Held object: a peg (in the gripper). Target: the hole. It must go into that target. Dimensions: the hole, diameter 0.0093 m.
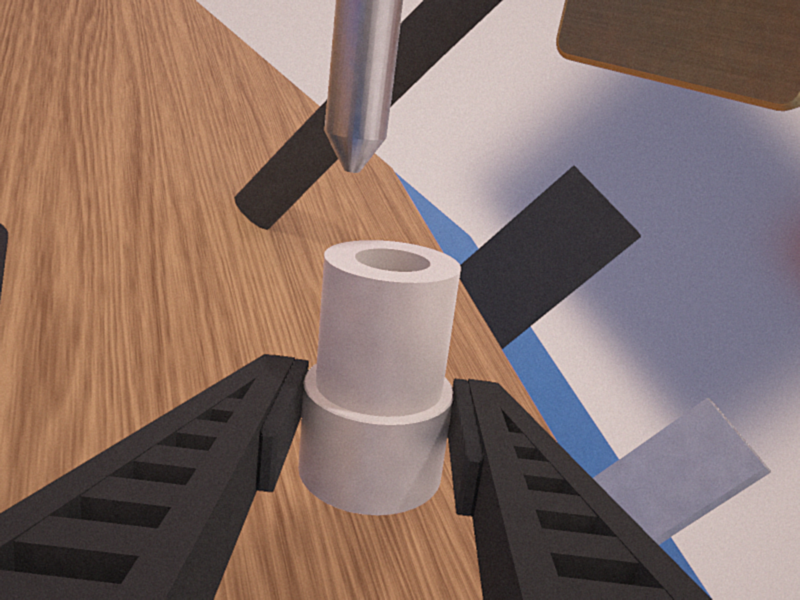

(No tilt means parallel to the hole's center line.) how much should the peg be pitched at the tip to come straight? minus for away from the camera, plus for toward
+2°

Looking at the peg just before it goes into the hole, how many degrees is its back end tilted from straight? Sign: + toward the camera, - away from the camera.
+2°

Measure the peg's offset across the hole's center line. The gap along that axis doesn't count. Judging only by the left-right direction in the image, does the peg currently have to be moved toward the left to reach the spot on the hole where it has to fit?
No

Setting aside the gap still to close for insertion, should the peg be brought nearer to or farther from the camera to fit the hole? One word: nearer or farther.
nearer
